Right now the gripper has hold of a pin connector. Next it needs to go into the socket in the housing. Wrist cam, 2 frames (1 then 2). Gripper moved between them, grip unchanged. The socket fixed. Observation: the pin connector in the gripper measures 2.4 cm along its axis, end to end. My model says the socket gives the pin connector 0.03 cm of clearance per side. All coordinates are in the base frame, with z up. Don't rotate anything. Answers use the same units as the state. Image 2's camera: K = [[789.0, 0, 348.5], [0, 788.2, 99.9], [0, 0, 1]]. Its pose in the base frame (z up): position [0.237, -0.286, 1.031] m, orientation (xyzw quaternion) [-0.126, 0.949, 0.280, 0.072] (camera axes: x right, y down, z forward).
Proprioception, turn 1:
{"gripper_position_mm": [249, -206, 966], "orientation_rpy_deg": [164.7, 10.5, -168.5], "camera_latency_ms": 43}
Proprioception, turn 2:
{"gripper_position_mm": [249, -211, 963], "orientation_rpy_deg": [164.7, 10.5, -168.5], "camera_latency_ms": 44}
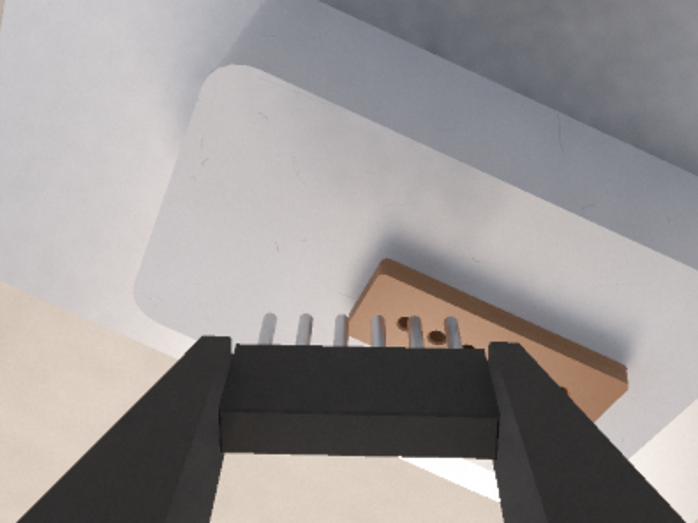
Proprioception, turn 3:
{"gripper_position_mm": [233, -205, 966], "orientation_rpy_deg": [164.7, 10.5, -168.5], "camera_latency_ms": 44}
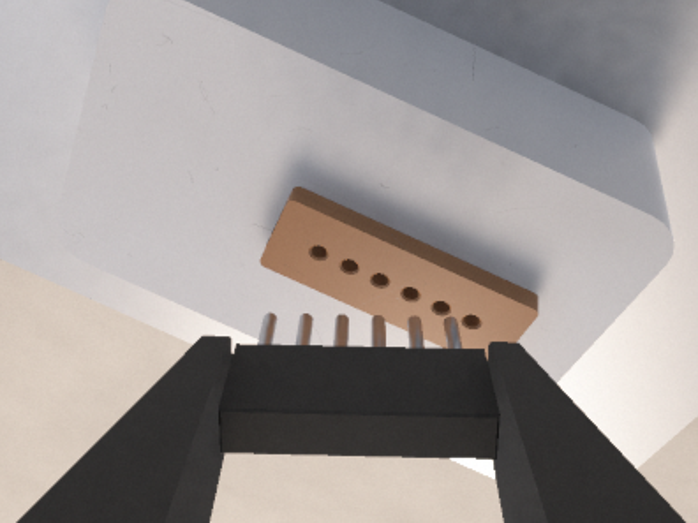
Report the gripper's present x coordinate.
233 mm
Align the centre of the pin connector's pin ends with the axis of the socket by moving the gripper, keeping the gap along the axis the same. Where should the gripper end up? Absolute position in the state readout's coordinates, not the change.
[229, -204, 966]
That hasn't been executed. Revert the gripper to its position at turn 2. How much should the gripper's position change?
[16, -6, -3]
